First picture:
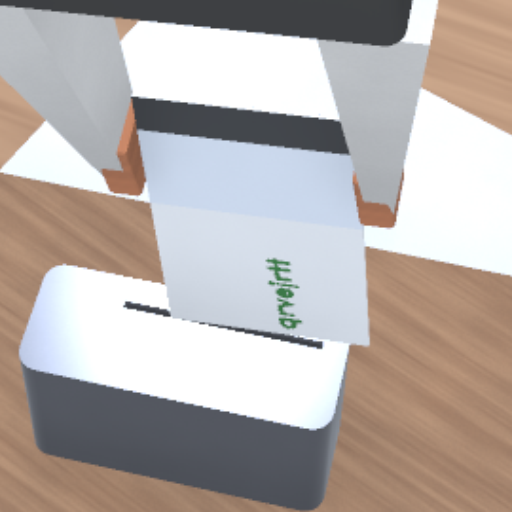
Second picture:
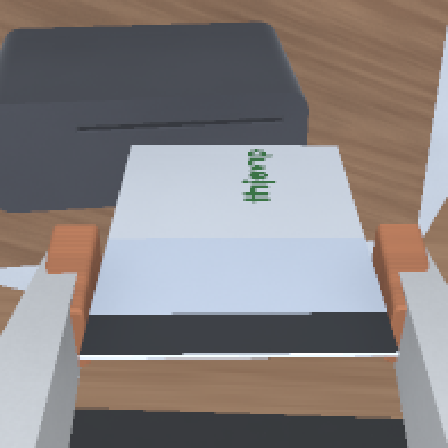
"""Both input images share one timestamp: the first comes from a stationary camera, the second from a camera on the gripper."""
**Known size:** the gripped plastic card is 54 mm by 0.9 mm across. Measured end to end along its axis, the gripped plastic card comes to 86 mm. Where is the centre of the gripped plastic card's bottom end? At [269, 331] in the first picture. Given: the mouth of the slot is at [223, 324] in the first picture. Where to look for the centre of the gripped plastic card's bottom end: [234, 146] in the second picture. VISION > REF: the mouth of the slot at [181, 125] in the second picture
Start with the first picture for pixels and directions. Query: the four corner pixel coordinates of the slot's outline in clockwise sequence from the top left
[130, 303], [317, 342], [316, 346], [129, 307]
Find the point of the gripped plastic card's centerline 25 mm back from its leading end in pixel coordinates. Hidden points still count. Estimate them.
[262, 272]
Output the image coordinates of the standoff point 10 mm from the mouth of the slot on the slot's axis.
[223, 306]
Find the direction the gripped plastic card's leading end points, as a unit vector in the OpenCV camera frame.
[0.08, 0.69, 0.72]
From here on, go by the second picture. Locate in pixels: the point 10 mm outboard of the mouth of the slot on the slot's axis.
[184, 143]
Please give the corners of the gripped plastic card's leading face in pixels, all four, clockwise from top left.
[137, 144], [331, 145], [331, 148], [137, 147]
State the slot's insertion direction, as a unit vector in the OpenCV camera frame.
[-0.16, -0.48, 0.86]
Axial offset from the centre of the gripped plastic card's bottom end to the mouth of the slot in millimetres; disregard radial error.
7.5 mm
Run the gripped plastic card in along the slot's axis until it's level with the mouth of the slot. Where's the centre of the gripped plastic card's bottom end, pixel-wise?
[231, 132]
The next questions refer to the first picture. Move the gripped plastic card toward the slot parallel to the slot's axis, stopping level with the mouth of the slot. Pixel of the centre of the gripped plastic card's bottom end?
[268, 344]
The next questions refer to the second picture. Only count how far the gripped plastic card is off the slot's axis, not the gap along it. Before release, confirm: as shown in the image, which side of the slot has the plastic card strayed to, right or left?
Right
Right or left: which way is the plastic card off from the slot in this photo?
It's off to the right.
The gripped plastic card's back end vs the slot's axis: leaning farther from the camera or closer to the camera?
closer
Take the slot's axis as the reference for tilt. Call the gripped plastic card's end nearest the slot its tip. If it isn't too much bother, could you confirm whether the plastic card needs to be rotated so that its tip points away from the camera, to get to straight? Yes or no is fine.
No
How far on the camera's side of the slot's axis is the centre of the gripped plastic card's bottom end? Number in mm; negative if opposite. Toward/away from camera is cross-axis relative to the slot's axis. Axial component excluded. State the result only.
-5.4
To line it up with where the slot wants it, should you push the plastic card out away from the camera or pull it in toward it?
Pull in
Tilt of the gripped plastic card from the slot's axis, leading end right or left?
right
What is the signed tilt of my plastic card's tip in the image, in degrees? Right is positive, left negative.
6°
